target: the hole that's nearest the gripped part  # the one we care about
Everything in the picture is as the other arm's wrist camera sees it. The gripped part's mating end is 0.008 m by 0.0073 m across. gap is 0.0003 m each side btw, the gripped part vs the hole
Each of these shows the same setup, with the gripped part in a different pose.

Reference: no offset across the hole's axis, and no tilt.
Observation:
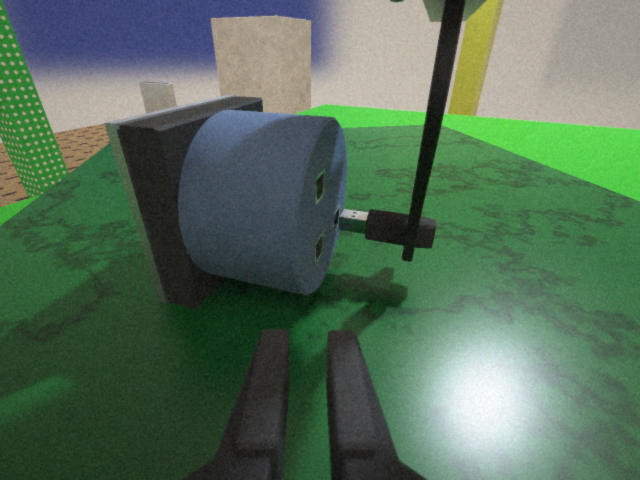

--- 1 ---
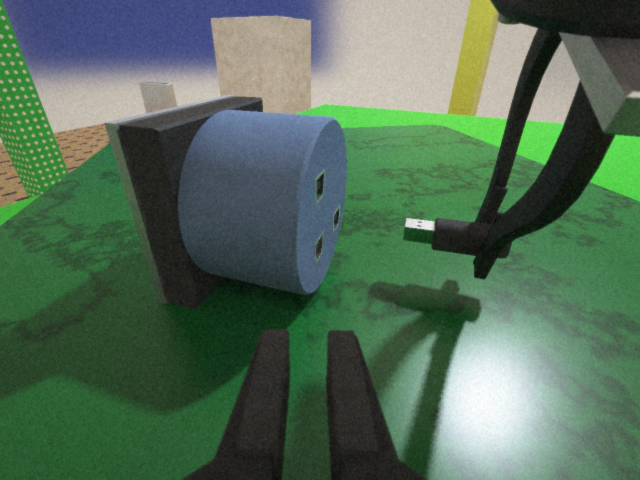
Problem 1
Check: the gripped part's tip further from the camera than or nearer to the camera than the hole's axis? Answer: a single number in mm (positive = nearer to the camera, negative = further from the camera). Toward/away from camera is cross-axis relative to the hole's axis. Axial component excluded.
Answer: -1.5

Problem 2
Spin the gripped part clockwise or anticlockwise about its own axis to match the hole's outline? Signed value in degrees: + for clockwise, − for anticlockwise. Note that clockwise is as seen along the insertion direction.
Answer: 1
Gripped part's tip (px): x=404, y=229
